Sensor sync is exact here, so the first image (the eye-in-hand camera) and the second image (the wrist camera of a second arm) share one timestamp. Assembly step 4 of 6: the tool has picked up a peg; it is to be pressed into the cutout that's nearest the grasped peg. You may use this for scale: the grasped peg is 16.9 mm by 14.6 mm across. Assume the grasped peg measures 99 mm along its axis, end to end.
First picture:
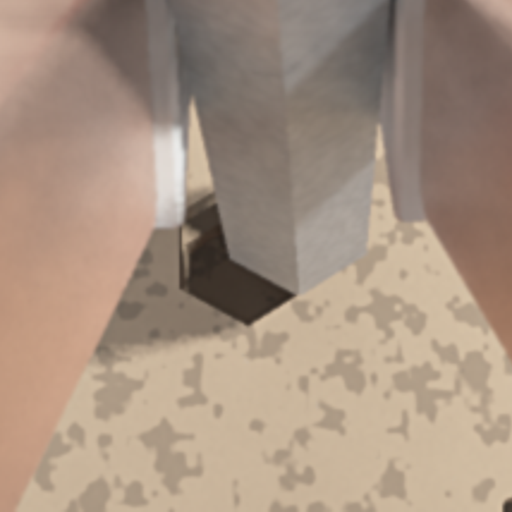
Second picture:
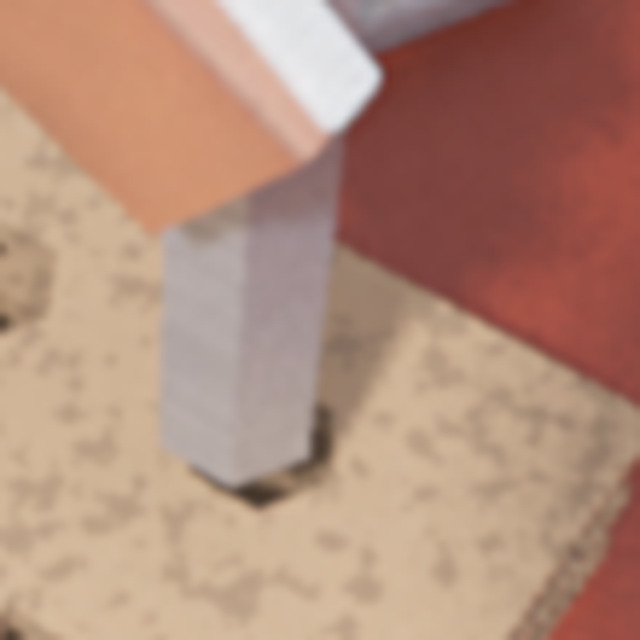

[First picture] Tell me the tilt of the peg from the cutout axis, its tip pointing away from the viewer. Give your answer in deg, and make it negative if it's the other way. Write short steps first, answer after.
If it were straight, the peg would be seen about 16° from end-on
It's seen about 15° from end-on
Its upper end leans 16 - 15 = 1° toward the viewer, so its tip points away from the viewer
Answer: +1
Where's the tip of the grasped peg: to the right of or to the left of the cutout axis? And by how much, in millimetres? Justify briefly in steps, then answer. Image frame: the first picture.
Tip at (297, 220), cutout at (246, 247)
Gap along the axis ≈ 10.4 mm
Pushed straight in, it lands at (296, 246)
Its miss has a component of 49.9 px to the right
Scale that way ≈ 8.69 px/mm
Offset = 49.9 / 8.69 = 5.7 mm
Answer: right, 5.7 mm
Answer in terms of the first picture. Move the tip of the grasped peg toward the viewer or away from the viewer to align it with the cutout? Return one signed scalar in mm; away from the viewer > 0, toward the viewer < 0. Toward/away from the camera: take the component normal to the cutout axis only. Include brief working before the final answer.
The first picture: tip at (297, 220), cutout at (246, 247)
The second picture: tip at (236, 423), cutout at (262, 441)
Let g be the gap along the axis, d the offset away from the first picture's camera, and s the offset to the right in the first picture
s ≈ 5.7 mm
In the first picture it looks 2.5 mm out along the axis: 0.26 g + 0.96 d - 0.06 s = 2.5
In the second picture it looks 1.6 mm out along the axis: 0.55 g - 0.42 d - 0.72 s = 1.6
Solving: g = 10.5 mm, d = 0.1 mm
Answer: -0.1
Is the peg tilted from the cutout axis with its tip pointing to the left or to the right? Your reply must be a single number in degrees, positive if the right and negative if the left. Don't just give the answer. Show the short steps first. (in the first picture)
Tip at (297, 220)
50 mm back along its center line: (285, 52)
If it were straight, that would be at (304, 40)
The difference has a component of 18.6 px to the left
At about 12.53 px/mm, that's 18.6 / 12.53 = 1.5 mm
Its upper end leans asin(1.5 / 50) = 2° that way, so its tip points to the right
Answer: +2
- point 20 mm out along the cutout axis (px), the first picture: (242, 195)
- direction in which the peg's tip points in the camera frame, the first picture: [0.05, 0.47, 0.88]
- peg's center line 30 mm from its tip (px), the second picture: (248, 223)
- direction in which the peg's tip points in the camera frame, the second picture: [-0.01, 0.47, 0.88]
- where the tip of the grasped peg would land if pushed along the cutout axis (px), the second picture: (232, 479)
